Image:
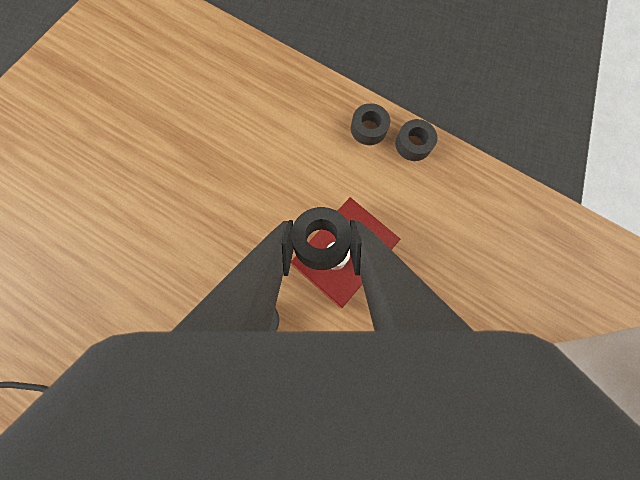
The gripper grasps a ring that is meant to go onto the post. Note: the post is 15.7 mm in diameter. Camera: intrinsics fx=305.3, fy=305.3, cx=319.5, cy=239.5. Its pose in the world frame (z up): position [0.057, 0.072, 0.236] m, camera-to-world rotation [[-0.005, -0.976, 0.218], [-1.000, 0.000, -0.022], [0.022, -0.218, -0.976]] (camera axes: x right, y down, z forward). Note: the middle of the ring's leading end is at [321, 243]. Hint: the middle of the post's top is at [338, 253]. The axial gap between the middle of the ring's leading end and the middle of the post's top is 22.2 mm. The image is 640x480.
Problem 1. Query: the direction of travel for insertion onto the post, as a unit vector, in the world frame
[0.00, 0.00, -1.00]
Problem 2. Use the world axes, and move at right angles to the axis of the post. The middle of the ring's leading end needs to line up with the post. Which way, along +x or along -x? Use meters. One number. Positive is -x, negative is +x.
0.001
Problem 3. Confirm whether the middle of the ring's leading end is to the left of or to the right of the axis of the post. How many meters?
Left, 0.011 m
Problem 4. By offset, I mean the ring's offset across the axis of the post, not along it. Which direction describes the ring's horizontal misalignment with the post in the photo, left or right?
Left
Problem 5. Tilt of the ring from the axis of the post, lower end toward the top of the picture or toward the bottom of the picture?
Down
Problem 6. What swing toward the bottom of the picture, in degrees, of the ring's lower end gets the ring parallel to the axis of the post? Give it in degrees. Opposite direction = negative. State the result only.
-10
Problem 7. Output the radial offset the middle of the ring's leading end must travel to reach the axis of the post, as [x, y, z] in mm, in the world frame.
[-1.5, -10.9, 0.0]
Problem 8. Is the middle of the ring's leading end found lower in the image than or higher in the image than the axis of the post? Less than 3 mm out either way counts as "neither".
neither
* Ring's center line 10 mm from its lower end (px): [321, 236]
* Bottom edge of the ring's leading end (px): [321, 270]
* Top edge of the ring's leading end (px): [321, 218]
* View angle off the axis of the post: 11 degrees
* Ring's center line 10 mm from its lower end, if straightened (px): [322, 239]
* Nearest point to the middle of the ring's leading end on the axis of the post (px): [341, 245]
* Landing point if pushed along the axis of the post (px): [320, 250]
